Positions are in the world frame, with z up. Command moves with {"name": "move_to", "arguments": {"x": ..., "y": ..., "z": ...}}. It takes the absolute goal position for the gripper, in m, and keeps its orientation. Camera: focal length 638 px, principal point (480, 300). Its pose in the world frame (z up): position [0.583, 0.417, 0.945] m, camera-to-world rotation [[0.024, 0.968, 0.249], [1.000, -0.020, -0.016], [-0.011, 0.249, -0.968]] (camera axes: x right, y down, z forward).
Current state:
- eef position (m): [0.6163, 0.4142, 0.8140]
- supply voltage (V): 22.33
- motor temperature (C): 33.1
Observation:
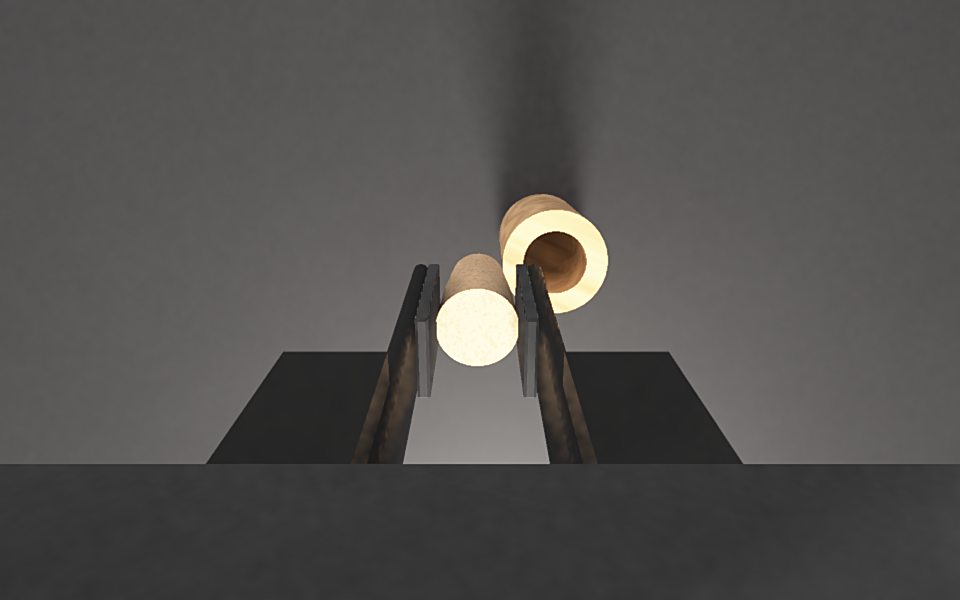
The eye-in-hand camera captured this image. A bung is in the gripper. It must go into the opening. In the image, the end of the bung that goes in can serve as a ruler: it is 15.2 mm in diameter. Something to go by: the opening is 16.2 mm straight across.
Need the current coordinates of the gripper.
[0.6163, 0.4142, 0.8140]

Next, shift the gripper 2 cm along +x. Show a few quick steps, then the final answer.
Now at [0.6163, 0.4142, 0.8140]
Move by [0.0200, 0.0000, 0.0000]
x: 0.6163 + 0.0200 = 0.6363
y: 0.4142 + 0.0000 = 0.4142
z: 0.8140 + 0.0000 = 0.8140
So: {"name": "move_to", "arguments": {"x": 0.6363, "y": 0.4142, "z": 0.8140}}
